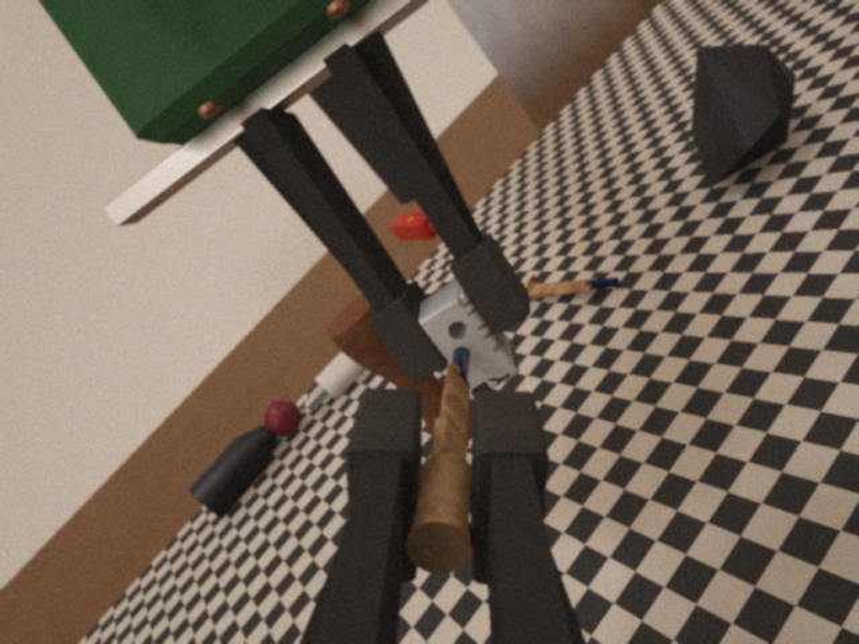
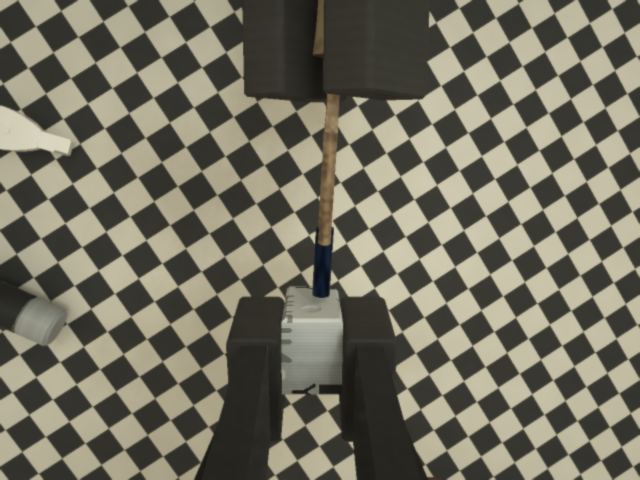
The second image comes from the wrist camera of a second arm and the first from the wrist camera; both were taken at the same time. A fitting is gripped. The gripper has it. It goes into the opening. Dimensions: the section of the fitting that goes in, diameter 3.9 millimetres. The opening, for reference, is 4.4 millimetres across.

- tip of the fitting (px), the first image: [461, 353]
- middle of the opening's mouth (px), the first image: [458, 330]
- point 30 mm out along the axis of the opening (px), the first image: [459, 390]
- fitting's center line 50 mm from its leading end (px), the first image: [446, 480]
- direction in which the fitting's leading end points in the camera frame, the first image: [0.09, -0.37, 0.93]
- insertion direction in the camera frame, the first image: [0.03, -0.37, 0.93]
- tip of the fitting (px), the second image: [320, 295]
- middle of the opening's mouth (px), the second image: [311, 308]
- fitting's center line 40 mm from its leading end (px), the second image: [332, 103]
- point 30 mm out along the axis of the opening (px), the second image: [311, 163]
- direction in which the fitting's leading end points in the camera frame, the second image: [-0.06, 0.97, 0.24]
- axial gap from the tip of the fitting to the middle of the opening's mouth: 1.5 mm
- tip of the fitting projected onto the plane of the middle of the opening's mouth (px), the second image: [320, 301]
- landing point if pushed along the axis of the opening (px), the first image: [461, 351]
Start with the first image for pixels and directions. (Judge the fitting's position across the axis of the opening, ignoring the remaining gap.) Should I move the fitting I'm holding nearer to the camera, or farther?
I should move it nearer.
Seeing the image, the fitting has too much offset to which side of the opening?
The right
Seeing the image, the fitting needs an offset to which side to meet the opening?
The left
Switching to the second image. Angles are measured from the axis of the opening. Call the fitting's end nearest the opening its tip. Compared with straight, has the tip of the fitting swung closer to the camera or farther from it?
farther
